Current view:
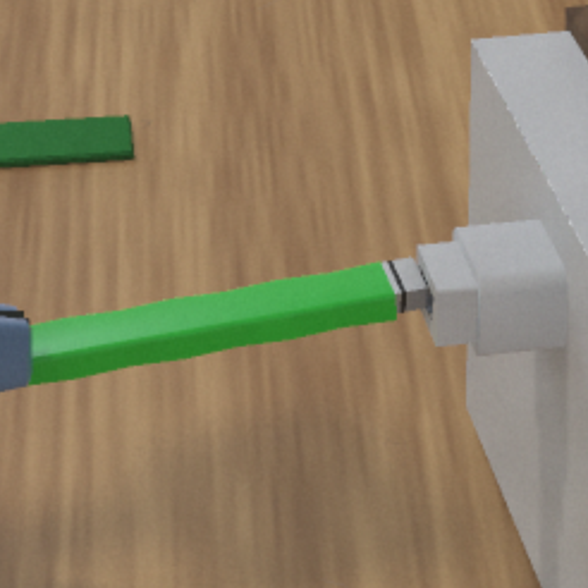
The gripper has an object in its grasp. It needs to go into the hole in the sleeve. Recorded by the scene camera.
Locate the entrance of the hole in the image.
(426, 295)

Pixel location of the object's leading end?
(421, 284)

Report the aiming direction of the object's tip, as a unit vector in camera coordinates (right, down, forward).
[0.97, -0.15, 0.21]

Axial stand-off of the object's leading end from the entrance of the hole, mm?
0.4 mm

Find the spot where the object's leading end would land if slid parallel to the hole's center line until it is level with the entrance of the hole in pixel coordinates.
(423, 284)

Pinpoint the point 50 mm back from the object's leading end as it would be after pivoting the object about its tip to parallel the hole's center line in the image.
(78, 321)

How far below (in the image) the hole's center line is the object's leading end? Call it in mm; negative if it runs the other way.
-1.7

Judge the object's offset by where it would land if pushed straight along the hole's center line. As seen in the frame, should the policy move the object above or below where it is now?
Below

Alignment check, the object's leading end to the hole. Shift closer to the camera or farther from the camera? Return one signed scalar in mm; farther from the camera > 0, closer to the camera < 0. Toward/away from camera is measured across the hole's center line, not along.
-1.3

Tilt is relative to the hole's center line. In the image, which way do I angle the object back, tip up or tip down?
Tip down

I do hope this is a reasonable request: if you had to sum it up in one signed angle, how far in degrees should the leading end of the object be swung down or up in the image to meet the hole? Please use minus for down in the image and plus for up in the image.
-4°
